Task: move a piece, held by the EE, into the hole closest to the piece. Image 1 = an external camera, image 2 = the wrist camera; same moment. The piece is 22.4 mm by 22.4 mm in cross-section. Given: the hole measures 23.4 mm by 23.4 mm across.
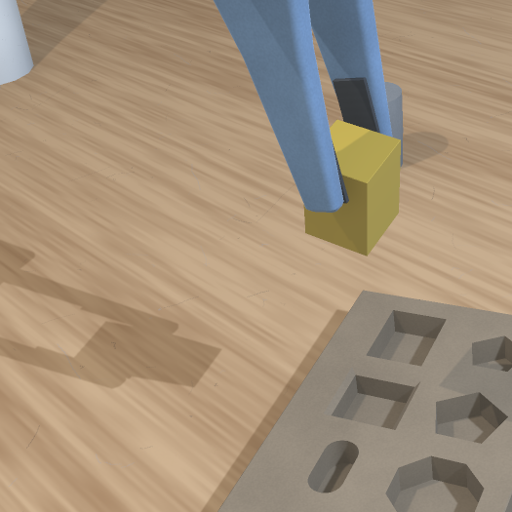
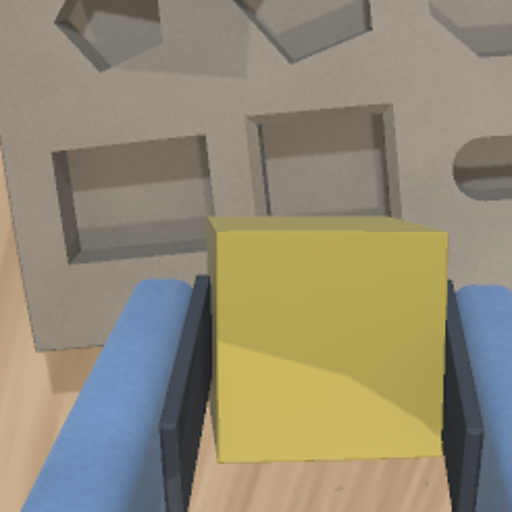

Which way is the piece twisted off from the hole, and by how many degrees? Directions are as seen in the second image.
Clockwise, 7°
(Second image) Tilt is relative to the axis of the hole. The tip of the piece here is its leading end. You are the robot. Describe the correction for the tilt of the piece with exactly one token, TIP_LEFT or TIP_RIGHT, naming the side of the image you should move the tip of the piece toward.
TIP_RIGHT
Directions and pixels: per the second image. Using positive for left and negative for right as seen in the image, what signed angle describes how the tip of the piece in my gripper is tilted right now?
9°
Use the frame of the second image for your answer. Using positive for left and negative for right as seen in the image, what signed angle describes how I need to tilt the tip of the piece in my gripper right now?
-9°
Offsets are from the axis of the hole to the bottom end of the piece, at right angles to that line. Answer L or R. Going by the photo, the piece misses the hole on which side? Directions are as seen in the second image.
L
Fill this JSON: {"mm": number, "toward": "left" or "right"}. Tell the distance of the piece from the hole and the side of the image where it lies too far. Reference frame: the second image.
{"mm": 1.7, "toward": "left"}
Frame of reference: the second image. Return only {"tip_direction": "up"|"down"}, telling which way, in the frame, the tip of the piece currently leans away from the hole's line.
{"tip_direction": "down"}
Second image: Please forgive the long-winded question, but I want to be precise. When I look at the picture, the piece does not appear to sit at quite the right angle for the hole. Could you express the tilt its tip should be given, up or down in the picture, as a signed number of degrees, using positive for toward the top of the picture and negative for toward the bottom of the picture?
+10°
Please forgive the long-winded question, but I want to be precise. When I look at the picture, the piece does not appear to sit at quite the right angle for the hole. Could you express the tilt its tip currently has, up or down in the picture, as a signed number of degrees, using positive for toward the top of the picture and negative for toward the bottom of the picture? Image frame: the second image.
-10°
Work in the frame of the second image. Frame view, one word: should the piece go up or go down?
up
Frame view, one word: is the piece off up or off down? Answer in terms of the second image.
down
